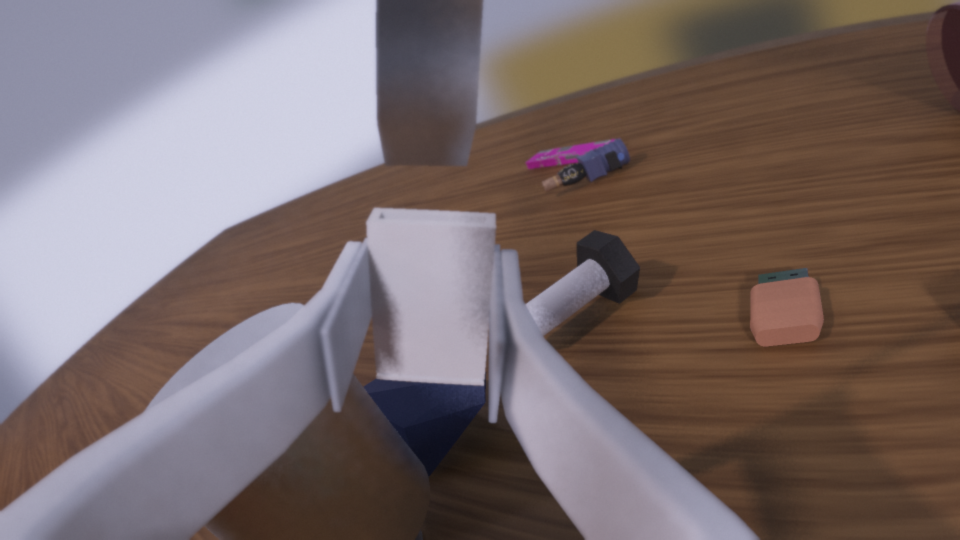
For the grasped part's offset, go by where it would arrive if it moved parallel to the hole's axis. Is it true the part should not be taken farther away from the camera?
Yes
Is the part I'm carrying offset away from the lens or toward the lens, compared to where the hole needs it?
It's offset away from the lens.
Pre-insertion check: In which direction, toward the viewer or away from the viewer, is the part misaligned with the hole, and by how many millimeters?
Away from the viewer, 6 mm
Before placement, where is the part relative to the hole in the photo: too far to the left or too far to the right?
It's too far to the left.
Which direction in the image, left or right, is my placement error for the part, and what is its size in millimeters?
Left, 1 mm
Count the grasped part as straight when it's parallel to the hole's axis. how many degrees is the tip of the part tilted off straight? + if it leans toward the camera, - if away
-5.2°
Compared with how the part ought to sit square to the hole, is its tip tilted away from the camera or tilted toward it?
Away from the camera
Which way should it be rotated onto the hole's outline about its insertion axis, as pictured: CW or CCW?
CW
